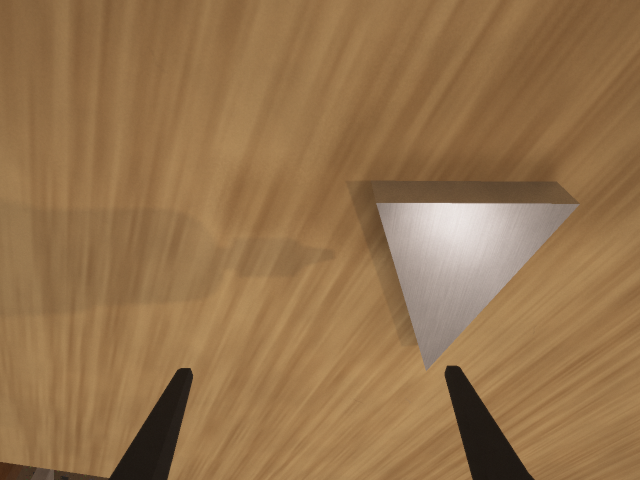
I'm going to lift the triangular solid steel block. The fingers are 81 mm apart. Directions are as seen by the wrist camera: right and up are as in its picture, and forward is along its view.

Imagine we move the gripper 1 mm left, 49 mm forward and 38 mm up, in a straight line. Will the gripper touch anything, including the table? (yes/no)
yes

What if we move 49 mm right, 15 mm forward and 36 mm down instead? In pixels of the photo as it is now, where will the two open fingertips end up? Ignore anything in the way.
(341, 456) and (566, 453)

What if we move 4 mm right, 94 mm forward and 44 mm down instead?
(254, 391) and (397, 389)

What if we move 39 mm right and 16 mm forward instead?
(314, 355) and (537, 353)

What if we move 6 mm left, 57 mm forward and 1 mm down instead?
(219, 331) and (391, 329)
